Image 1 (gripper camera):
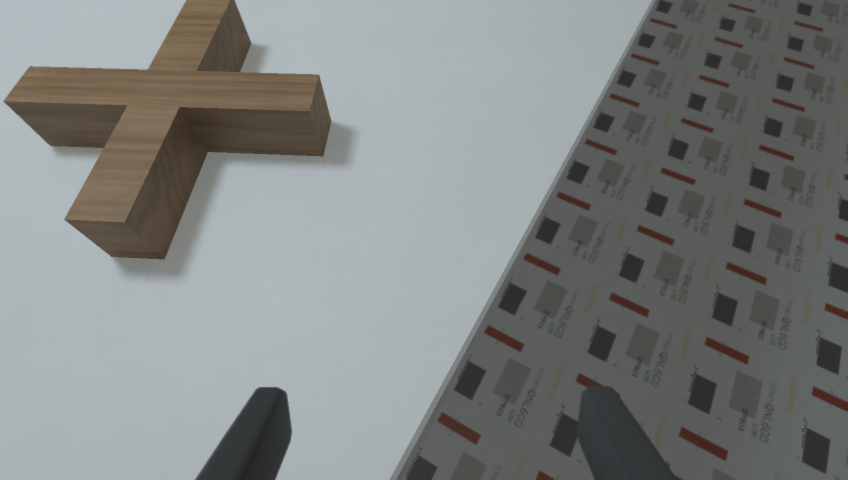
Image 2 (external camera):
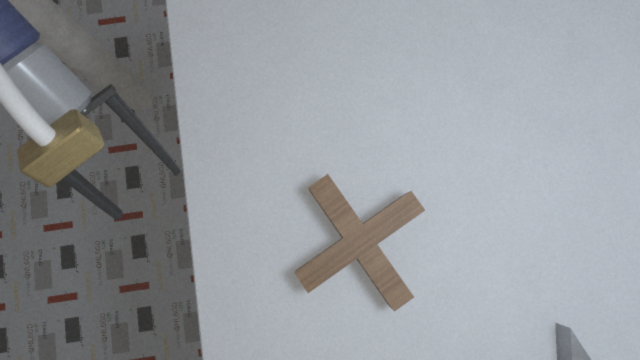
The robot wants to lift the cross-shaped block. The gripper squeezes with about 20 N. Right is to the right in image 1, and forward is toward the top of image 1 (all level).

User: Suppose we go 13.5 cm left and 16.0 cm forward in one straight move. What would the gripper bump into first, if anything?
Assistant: Nothing
